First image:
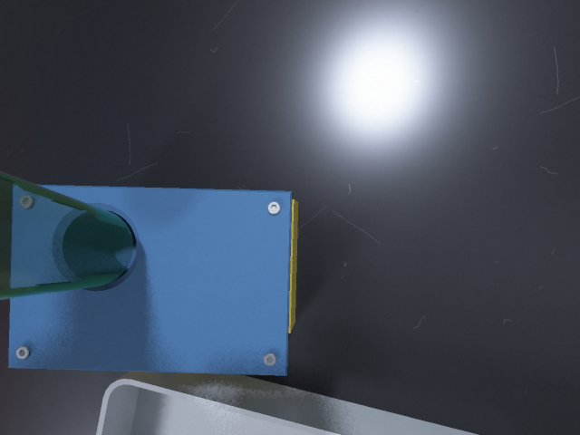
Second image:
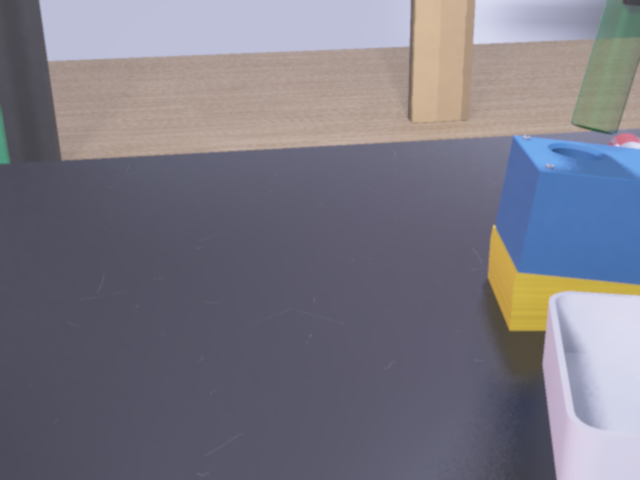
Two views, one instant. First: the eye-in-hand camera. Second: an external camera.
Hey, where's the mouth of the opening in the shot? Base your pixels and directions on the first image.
x=96, y=246
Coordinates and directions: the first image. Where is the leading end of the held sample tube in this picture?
x=94, y=247
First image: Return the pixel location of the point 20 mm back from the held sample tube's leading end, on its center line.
x=57, y=243
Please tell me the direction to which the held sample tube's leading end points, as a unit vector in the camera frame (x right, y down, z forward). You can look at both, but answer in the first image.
[-0.10, 0.11, 0.99]
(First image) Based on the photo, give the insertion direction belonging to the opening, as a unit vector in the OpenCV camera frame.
[0.00, 0.00, 1.00]
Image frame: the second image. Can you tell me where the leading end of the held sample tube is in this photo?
x=593, y=129
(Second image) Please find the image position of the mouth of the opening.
x=576, y=151
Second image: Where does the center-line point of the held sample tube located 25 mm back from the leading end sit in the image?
x=608, y=77
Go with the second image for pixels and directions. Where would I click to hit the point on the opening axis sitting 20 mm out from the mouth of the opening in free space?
x=586, y=111
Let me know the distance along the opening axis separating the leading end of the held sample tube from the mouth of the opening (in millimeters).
12
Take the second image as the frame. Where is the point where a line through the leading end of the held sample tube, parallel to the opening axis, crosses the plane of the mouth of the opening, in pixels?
x=587, y=152
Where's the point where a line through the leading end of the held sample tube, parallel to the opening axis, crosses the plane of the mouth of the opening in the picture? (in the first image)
x=113, y=245
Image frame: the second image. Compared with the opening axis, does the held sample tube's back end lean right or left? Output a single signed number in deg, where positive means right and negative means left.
+3
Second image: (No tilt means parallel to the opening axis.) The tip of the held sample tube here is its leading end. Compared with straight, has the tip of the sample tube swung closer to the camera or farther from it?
closer
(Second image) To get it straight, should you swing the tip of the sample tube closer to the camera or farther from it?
farther
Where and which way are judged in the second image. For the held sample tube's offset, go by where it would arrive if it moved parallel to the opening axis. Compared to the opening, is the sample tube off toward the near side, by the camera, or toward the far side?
Toward the far side, 2 mm.
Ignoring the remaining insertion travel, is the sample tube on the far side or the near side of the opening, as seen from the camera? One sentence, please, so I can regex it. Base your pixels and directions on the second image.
It is on the far side.
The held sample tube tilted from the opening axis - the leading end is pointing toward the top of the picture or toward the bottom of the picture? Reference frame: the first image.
down
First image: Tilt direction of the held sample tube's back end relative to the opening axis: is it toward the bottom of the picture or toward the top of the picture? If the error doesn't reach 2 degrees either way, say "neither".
up
